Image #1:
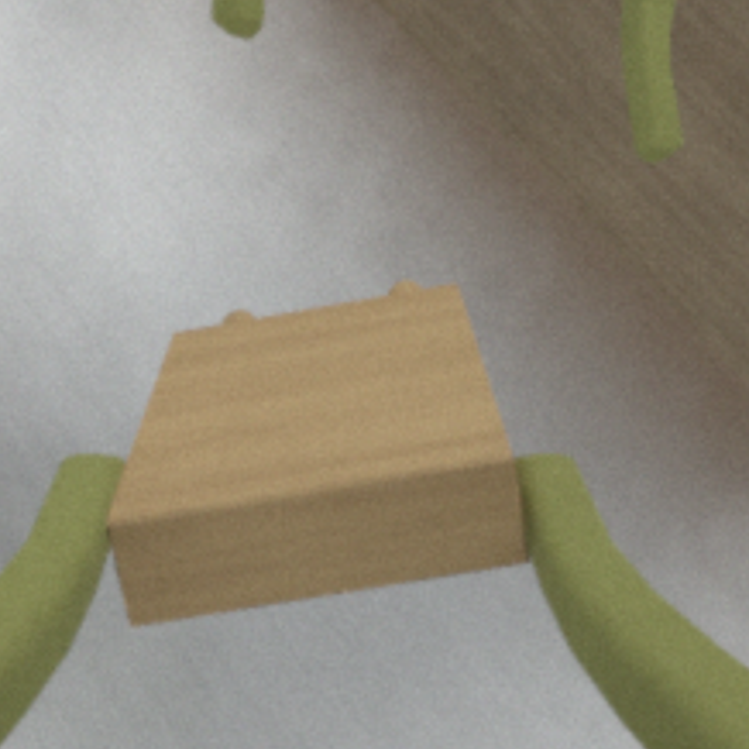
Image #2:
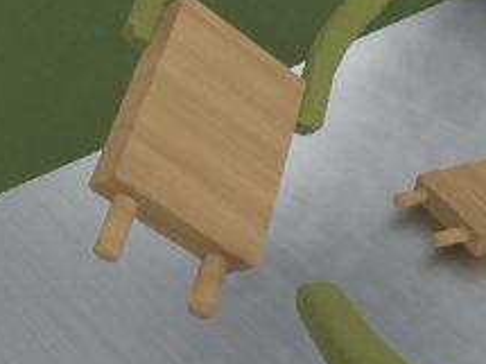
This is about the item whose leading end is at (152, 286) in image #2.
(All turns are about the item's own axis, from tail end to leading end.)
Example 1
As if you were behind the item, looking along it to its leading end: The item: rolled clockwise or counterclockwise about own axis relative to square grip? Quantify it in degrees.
counterclockwise, 10.8°
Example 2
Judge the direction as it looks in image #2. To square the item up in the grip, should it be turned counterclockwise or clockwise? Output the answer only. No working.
counterclockwise
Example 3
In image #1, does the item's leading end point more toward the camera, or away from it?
away
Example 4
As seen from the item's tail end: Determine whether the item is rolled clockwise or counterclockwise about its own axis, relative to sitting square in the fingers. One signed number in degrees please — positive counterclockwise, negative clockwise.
10.8
